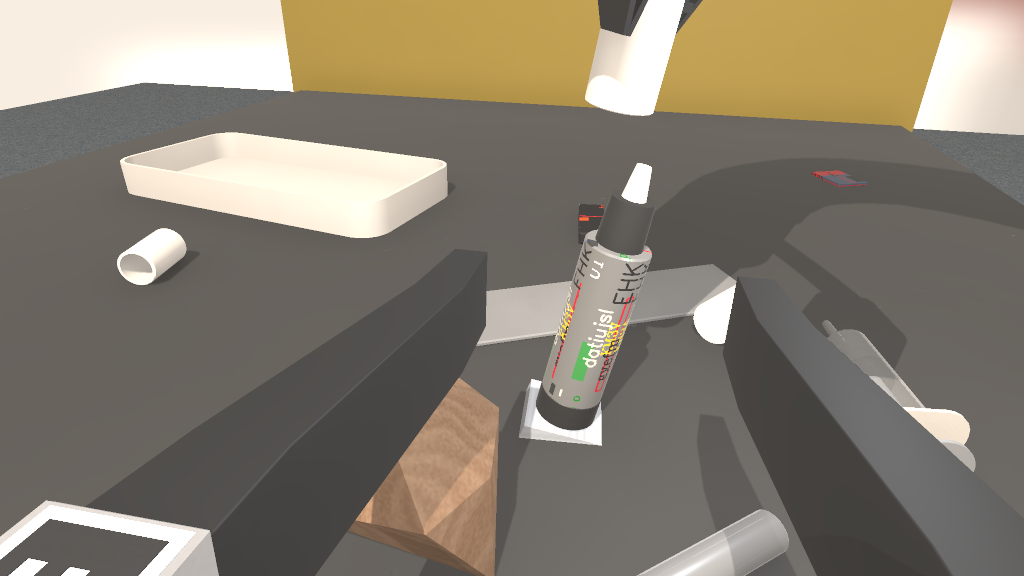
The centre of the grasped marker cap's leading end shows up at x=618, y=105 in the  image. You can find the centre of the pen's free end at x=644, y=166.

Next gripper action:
Swing the grasped marker cap's rear end 2° right, pivoting on its leading end. Shift the grasped marker cap 11 mm right and 4 mm farther from the camera. Then guide it straight on.

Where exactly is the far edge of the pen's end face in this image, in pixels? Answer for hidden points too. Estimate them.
x=644, y=164

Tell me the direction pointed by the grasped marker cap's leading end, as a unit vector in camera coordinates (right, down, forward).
[-0.17, 0.86, 0.48]

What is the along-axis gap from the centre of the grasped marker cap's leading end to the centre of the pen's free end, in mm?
14
